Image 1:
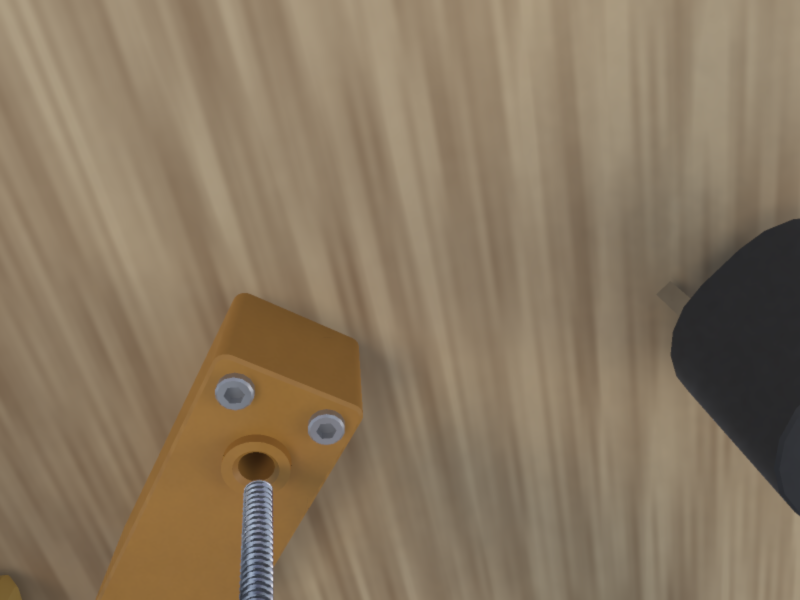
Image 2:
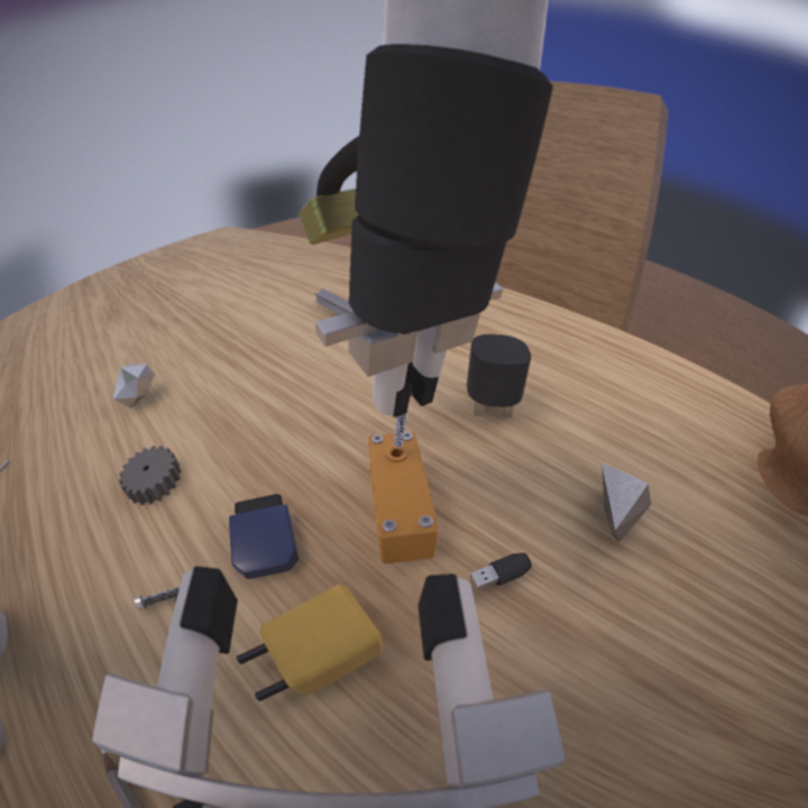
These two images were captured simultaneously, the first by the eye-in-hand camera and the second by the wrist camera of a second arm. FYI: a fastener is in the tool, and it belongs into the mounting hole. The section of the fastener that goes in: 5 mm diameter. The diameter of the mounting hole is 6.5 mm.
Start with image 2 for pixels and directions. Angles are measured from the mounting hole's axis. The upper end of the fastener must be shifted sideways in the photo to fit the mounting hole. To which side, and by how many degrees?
Left, 6.0°
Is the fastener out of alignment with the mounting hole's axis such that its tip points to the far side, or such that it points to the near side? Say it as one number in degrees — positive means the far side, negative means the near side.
-0.1
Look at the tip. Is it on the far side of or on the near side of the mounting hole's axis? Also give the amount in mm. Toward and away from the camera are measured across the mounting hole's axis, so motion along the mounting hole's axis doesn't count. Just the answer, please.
far side, 0.6 mm
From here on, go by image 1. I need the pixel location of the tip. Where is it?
(258, 489)
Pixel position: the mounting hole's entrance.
(255, 470)
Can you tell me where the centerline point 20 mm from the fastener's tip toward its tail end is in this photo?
(256, 587)
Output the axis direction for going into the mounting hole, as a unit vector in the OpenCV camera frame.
[-0.08, -0.41, 0.91]
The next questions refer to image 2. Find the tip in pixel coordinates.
(398, 444)
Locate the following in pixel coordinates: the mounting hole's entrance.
(396, 452)
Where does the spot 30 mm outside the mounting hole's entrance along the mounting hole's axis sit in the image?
(396, 409)
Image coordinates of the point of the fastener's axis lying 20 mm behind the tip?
(402, 416)
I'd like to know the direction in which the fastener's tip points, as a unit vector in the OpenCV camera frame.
[-0.09, 0.78, 0.61]
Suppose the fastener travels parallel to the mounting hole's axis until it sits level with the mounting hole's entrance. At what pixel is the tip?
(398, 451)
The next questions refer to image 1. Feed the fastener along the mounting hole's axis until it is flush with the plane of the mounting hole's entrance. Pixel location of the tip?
(261, 469)
